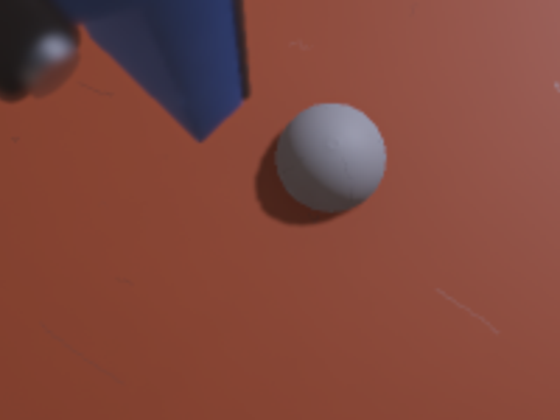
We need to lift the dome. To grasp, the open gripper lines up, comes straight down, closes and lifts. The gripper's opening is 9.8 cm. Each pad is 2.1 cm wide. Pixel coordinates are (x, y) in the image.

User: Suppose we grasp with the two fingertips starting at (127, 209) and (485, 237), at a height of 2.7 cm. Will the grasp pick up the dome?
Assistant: No.
